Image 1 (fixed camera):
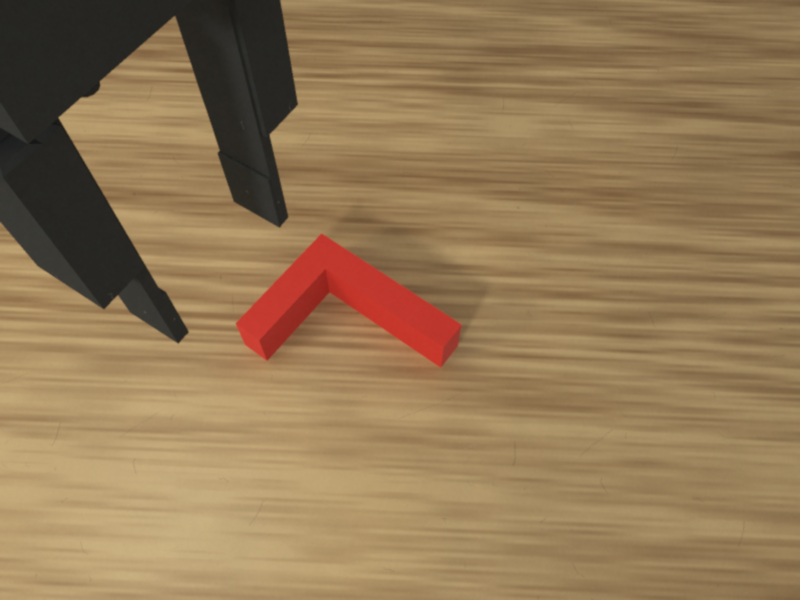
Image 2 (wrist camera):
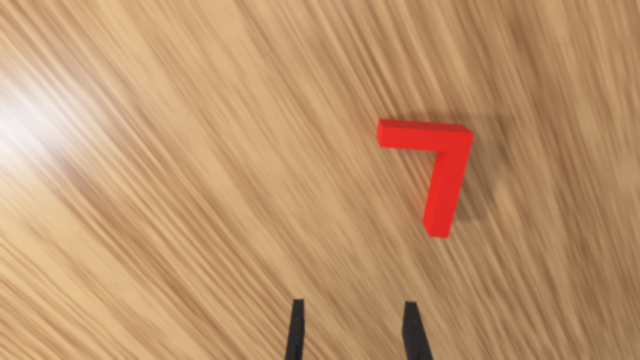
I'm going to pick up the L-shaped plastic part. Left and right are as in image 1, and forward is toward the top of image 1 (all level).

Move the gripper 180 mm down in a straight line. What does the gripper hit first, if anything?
The table
